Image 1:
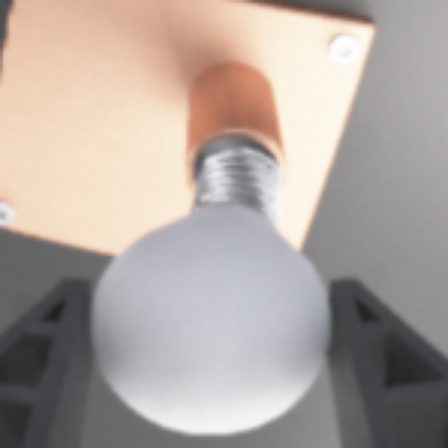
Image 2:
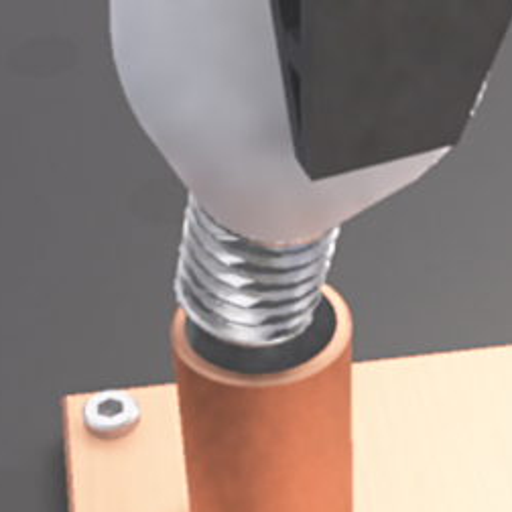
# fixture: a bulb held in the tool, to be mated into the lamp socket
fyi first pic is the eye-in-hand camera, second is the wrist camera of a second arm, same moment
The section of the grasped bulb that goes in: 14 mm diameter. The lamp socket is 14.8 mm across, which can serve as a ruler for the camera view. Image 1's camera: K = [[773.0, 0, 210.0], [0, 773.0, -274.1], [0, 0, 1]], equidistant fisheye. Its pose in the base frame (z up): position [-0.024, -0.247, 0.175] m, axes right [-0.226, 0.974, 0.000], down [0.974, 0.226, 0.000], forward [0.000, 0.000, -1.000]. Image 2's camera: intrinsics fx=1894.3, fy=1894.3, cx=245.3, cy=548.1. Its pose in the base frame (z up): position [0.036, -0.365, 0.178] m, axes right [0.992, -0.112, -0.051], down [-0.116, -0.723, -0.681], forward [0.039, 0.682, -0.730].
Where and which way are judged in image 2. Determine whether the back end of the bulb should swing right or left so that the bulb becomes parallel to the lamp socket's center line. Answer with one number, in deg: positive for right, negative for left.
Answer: -11
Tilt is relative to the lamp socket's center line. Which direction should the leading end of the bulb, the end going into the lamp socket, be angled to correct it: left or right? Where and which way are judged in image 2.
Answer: right
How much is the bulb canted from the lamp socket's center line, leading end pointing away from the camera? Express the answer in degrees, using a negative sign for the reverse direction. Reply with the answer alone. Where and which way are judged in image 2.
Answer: 6
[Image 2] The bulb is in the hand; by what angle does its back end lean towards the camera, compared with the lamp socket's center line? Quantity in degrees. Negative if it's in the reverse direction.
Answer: 6
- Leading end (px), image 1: [242, 176]
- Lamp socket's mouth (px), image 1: [236, 172]
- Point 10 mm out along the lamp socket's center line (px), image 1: [237, 205]
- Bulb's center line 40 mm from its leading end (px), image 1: [200, 368]
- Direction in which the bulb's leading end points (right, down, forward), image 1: [0.16, -0.15, 0.98]
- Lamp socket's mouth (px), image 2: [260, 322]
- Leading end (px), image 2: [246, 297]
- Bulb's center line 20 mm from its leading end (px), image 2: [279, 135]
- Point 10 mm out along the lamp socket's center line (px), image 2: [255, 239]
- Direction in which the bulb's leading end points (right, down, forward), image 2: [-0.15, 0.60, 0.79]
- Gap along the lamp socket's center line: 3 mm
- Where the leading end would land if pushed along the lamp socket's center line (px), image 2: [247, 319]
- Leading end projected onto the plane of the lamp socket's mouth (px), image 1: [241, 167]
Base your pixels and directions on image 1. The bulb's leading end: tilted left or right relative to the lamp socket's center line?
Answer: Right
